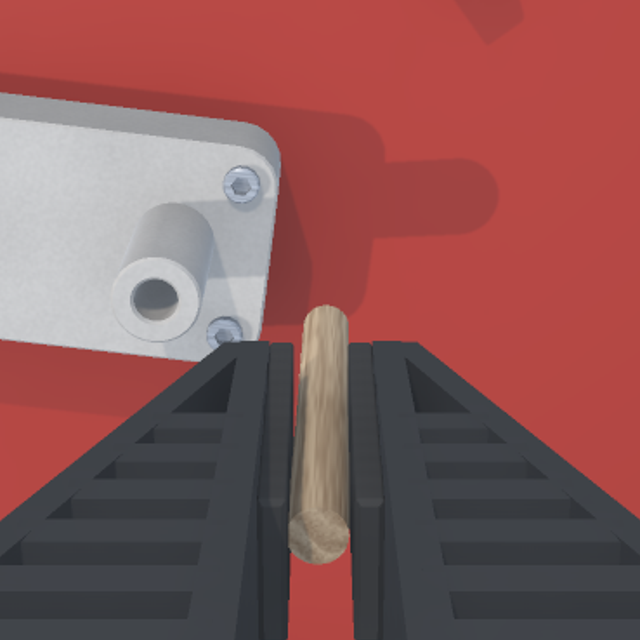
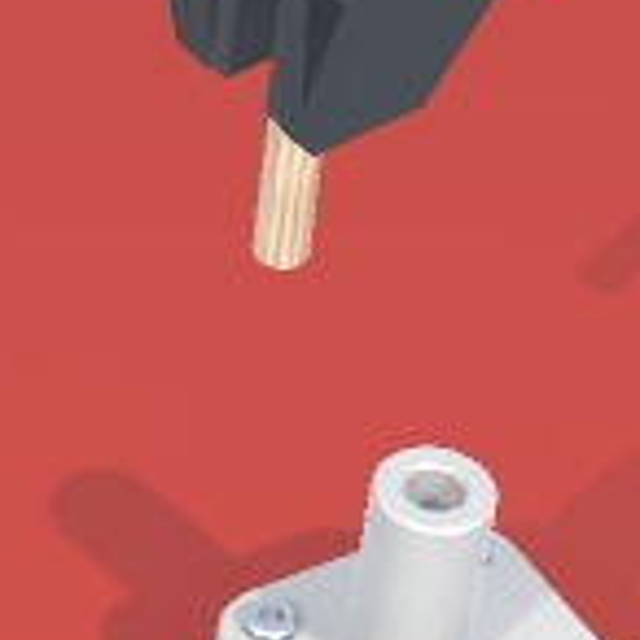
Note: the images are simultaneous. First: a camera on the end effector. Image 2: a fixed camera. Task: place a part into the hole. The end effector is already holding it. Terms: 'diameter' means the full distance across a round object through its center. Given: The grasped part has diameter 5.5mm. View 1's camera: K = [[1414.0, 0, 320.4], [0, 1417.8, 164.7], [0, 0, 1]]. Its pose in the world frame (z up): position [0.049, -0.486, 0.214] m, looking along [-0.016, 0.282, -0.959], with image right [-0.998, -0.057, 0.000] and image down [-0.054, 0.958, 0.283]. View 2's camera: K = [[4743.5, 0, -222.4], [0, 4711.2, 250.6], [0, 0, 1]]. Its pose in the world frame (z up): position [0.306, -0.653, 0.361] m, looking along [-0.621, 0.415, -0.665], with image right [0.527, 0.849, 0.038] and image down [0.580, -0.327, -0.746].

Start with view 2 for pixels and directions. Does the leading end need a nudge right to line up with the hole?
Yes

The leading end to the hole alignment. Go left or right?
Right

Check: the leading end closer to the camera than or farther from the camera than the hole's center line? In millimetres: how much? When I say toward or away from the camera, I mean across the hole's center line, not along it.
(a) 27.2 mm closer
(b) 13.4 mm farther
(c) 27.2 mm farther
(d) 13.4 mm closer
b

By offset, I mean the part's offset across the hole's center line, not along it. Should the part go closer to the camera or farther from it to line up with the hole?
Closer

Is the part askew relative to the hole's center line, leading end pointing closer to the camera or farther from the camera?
Farther

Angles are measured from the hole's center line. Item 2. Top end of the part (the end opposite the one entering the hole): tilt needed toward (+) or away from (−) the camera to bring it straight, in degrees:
-2°
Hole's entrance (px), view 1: [155, 301]
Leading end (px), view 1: [326, 326]
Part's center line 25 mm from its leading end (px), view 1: [322, 413]
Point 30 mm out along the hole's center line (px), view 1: [125, 401]
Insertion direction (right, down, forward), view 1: [0.00, -0.28, 0.96]
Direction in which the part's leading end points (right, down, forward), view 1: [0.02, -0.25, 0.97]
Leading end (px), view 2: [280, 249]
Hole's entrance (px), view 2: [435, 487]
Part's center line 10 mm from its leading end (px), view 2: [290, 175]
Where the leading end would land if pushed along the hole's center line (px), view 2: [263, 365]
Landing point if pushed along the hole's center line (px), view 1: [325, 280]
